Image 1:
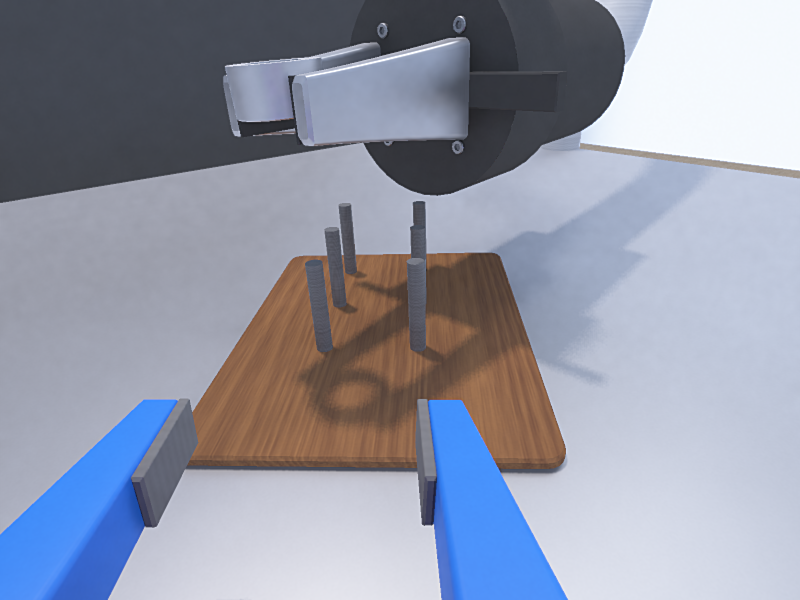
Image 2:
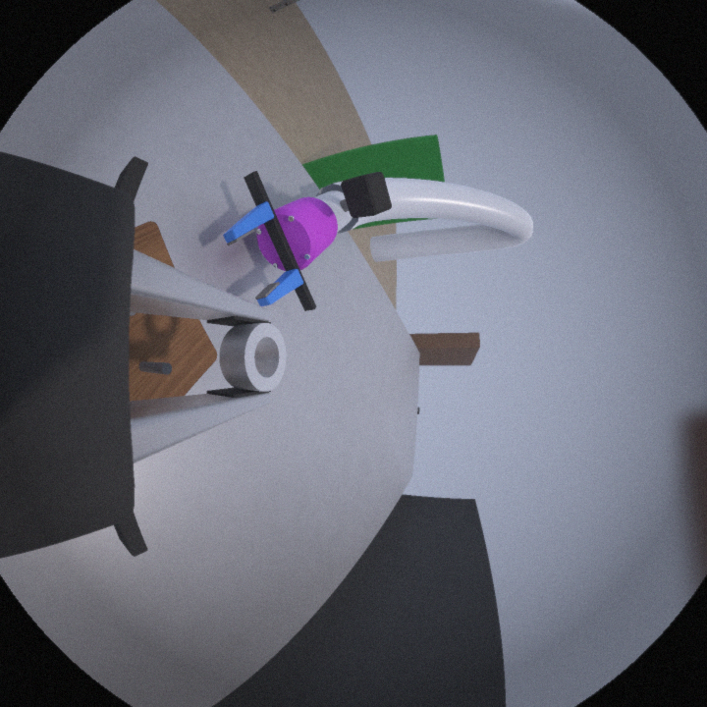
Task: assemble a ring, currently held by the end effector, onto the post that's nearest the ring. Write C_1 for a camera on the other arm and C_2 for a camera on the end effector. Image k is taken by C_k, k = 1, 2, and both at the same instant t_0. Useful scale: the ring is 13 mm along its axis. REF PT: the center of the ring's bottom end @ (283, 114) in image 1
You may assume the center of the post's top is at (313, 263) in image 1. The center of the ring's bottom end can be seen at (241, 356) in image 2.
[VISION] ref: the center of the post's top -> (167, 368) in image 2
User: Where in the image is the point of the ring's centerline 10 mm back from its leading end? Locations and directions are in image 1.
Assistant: (276, 75)

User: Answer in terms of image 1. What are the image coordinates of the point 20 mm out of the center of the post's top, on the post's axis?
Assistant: (306, 206)

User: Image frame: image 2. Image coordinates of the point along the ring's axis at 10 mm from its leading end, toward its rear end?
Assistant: (260, 357)

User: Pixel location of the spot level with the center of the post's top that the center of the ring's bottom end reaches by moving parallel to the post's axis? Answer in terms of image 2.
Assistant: (179, 356)

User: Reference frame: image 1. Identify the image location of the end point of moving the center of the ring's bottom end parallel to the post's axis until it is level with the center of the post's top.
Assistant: (306, 275)

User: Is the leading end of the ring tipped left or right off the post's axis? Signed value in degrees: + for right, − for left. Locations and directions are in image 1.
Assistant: 2.4

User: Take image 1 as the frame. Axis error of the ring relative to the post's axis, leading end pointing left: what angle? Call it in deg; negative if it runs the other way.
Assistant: -2.4

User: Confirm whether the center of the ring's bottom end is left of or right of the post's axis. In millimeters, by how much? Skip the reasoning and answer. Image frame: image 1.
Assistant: Left, 3.0 mm

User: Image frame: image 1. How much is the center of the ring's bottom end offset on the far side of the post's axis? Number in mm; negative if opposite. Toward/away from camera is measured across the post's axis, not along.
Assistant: -9.8

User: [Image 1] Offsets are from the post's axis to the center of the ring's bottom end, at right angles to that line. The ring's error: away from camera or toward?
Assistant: Toward the camera.
